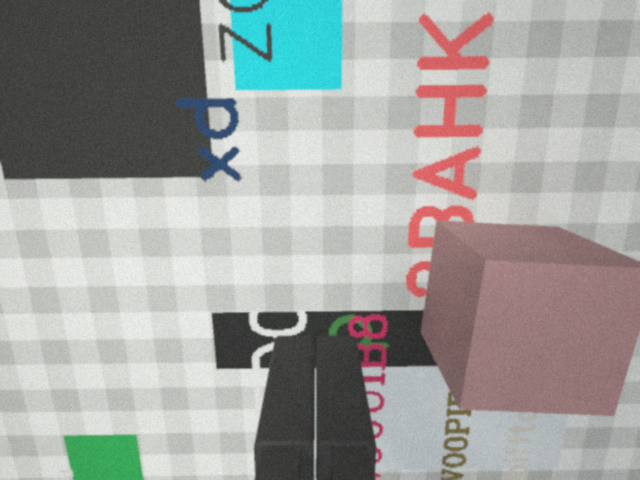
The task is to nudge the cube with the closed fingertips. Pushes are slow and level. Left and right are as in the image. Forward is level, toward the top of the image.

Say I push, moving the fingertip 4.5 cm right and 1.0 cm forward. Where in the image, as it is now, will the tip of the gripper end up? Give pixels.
(498, 314)

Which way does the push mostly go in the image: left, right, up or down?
right

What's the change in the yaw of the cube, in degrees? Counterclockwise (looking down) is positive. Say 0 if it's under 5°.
0

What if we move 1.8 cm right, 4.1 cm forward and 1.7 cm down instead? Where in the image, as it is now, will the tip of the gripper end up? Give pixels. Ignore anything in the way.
(382, 179)

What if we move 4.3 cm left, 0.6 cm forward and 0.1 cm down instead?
(143, 326)
